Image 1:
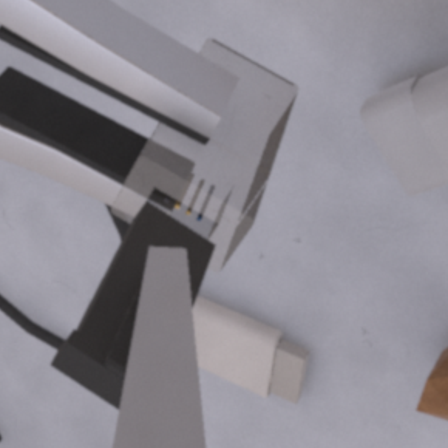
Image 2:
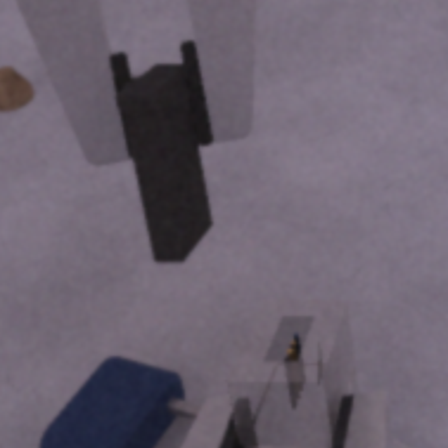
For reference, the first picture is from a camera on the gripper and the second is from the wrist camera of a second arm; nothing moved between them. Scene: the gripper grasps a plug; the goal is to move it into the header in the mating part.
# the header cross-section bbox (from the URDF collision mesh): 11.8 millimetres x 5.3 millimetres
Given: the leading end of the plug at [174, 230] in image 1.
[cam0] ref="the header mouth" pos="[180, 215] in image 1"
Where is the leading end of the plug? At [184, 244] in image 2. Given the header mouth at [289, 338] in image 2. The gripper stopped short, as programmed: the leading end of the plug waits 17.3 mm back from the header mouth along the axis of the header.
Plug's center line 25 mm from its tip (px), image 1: [109, 377]
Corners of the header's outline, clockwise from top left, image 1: [154, 186], [219, 224], [205, 244], [142, 207]
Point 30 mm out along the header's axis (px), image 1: [114, 359]
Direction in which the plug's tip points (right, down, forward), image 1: [0.32, -0.45, 0.83]
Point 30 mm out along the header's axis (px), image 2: [259, 160]
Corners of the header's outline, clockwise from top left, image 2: [282, 315], [315, 315], [297, 362], [262, 362]
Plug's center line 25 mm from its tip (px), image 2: [153, 85]
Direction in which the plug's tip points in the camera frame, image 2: [0.09, 0.93, 0.35]
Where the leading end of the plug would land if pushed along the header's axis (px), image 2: [205, 342]
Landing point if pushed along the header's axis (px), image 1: [207, 158]

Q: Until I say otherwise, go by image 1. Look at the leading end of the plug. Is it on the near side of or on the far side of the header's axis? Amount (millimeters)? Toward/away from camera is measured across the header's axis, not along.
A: Near side, 13.1 mm

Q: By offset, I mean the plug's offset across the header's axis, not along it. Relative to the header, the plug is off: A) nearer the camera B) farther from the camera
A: A

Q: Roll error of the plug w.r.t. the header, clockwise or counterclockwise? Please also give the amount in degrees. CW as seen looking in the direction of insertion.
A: Clockwise, 4.2 degrees

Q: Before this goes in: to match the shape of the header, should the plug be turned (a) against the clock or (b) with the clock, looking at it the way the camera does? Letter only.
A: a

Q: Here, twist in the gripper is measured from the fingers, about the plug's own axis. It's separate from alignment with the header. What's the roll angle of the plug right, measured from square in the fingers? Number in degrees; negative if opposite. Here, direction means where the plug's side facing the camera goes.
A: 26.2

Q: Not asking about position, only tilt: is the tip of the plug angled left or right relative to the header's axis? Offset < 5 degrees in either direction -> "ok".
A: ok
